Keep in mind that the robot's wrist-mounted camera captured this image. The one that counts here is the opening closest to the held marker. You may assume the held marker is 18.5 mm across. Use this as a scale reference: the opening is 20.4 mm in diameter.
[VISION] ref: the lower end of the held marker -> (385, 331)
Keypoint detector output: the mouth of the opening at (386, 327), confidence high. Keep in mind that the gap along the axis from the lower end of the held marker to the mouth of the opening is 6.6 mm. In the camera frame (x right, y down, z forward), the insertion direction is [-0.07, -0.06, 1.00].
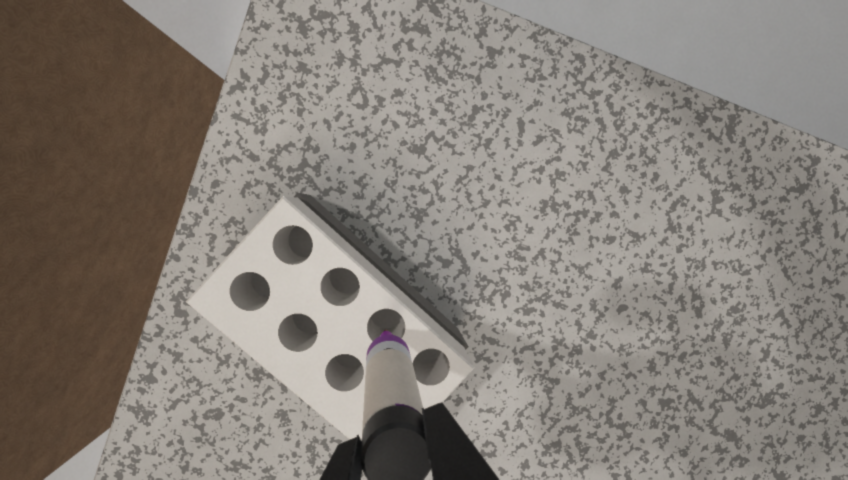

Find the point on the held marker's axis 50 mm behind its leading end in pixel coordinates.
(389, 368)
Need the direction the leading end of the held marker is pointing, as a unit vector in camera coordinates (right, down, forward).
[-0.11, -0.07, 0.99]
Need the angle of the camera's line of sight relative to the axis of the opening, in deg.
16 deg
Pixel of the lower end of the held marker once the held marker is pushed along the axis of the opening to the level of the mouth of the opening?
(386, 327)
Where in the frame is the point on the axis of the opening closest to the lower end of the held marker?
(386, 331)
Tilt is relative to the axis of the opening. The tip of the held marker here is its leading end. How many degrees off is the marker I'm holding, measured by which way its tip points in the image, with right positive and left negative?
-2°
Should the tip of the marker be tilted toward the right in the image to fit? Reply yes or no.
yes
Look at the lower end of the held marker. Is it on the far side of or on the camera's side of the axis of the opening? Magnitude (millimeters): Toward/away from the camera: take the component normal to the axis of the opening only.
Camera's side, 0.1 mm
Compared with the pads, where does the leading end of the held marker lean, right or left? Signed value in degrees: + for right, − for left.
-3
